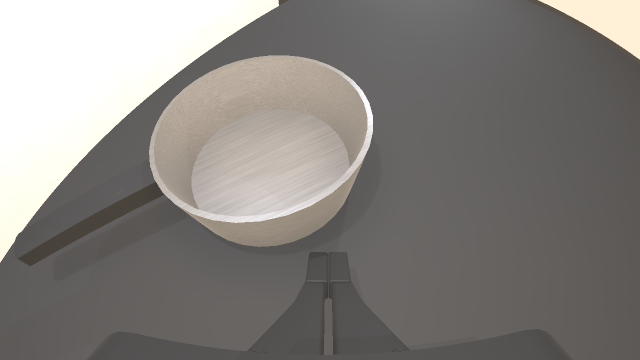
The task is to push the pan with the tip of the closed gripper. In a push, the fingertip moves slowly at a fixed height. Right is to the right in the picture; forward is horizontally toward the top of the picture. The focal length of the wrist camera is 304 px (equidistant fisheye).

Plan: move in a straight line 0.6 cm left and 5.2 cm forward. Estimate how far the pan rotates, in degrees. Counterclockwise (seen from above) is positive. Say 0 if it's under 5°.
13

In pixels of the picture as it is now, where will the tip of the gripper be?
[316, 178]

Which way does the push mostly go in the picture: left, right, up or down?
up

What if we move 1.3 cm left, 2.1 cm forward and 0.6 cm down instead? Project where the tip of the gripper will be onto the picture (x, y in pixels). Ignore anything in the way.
[304, 228]

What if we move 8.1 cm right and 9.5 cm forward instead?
[436, 129]

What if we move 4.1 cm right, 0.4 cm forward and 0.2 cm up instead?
[404, 250]

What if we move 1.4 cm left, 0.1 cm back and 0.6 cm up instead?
[300, 257]

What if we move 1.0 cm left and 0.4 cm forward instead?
[309, 253]
